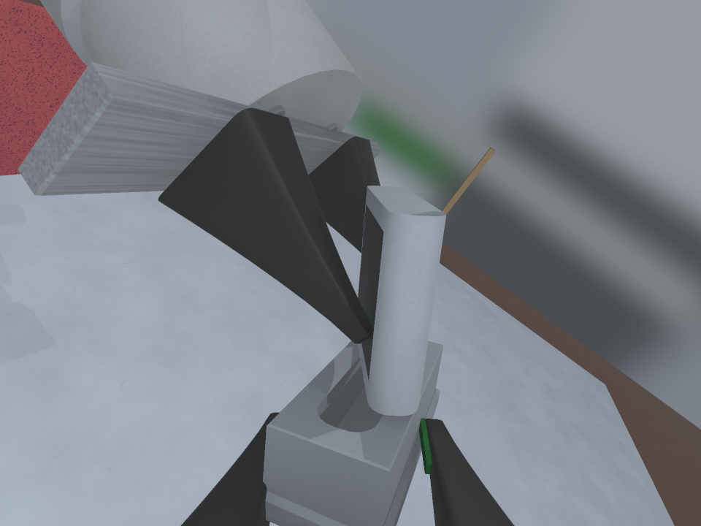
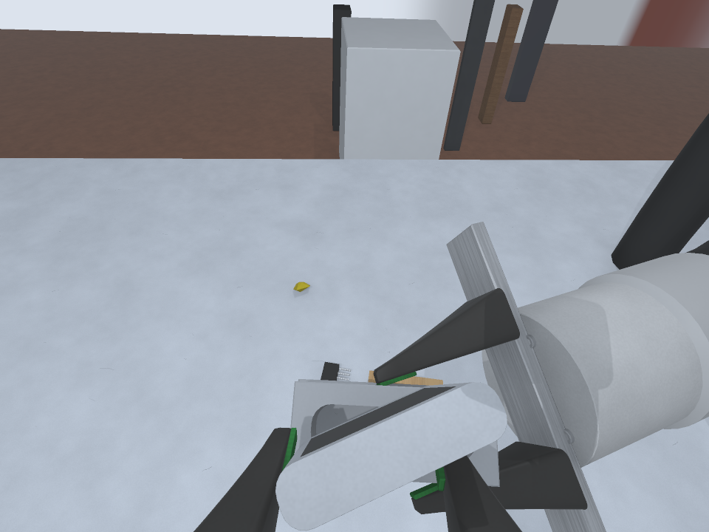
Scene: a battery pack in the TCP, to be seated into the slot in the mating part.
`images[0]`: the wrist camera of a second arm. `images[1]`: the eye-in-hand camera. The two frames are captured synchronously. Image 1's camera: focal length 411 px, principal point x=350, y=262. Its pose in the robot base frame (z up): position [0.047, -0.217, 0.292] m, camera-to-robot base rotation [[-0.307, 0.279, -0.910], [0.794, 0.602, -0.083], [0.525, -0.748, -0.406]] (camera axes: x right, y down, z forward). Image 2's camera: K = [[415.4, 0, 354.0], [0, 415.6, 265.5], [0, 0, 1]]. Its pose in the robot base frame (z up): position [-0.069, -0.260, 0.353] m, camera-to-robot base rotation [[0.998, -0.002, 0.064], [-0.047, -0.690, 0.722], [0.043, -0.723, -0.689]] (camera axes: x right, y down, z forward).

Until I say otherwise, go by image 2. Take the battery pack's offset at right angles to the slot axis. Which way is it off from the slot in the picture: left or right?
Left
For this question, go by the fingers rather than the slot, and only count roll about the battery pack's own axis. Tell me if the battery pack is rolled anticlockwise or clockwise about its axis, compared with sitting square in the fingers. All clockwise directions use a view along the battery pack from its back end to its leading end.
anticlockwise
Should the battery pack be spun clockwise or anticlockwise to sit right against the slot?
clockwise
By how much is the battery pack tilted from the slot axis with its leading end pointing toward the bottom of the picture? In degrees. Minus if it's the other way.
-1
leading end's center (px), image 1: x=381, y=359
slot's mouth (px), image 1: x=374, y=375
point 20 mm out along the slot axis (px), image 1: x=384, y=307
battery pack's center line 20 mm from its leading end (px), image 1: x=388, y=294
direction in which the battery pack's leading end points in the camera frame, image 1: [-0.07, 0.95, 0.29]
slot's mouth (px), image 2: x=393, y=431
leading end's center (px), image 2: x=375, y=431
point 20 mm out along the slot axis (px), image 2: x=398, y=437
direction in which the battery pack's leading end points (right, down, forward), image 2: [-0.04, 0.29, 0.96]
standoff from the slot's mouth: 2 mm
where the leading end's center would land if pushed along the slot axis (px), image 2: x=375, y=431
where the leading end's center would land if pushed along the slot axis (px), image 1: x=380, y=366
